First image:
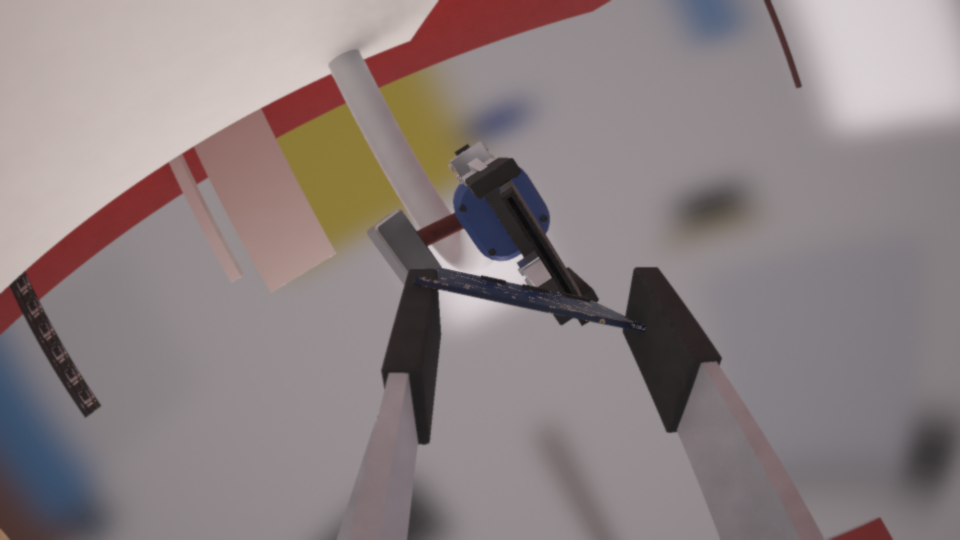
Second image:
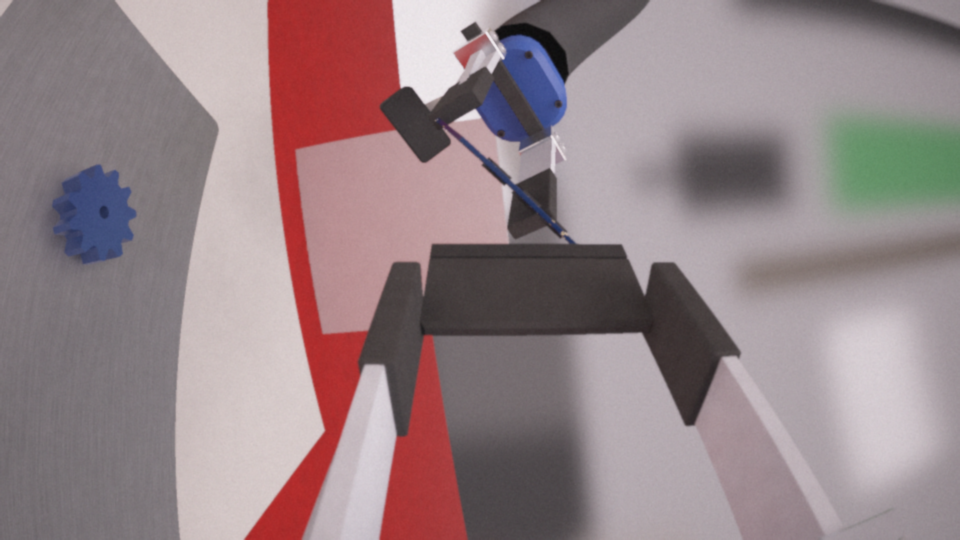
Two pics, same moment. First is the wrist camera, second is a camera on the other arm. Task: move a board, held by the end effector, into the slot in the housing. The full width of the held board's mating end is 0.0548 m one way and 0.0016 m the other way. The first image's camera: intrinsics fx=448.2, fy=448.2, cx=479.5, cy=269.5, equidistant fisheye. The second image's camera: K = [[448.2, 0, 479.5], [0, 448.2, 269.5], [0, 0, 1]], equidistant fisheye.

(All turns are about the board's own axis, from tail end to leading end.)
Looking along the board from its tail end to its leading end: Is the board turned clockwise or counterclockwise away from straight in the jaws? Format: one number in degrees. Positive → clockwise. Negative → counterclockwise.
13
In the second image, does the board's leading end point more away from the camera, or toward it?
Toward
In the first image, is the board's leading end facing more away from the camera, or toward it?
Away
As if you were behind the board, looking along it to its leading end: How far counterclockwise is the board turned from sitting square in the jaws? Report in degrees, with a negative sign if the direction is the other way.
-13
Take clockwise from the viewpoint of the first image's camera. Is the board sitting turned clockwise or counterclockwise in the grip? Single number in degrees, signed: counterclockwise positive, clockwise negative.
-13
